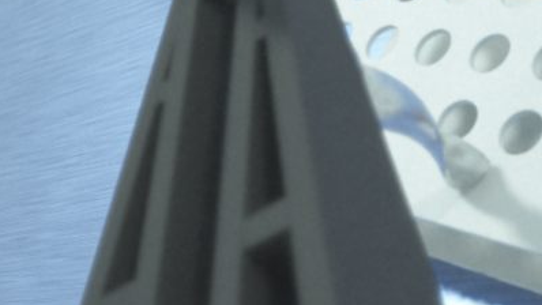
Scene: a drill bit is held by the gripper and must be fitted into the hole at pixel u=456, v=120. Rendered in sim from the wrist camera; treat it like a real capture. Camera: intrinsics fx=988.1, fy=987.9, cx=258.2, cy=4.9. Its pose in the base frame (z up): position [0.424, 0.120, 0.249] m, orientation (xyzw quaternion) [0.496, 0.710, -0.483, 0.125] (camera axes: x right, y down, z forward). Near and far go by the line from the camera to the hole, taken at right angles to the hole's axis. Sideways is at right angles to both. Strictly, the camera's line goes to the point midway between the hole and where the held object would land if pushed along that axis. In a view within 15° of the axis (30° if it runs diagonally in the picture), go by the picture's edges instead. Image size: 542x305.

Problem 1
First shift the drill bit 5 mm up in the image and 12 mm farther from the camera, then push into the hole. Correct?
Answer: Yes. It's already straight, so go ahead.

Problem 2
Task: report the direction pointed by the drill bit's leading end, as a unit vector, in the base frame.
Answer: [0.00, 0.00, -1.00]

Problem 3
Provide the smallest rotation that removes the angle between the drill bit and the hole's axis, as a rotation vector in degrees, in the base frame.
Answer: [0, 0, 0]
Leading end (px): [471, 174]
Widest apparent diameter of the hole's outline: 49 px
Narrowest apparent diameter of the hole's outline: 34 px
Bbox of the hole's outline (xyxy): [436, 99, 477, 142]
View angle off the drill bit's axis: 45 degrees
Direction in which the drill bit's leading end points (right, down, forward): [0.66, 0.56, 0.50]
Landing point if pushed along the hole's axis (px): [474, 178]
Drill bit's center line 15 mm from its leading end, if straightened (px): [417, 128]
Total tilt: 0 degrees
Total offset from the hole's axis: 13 mm
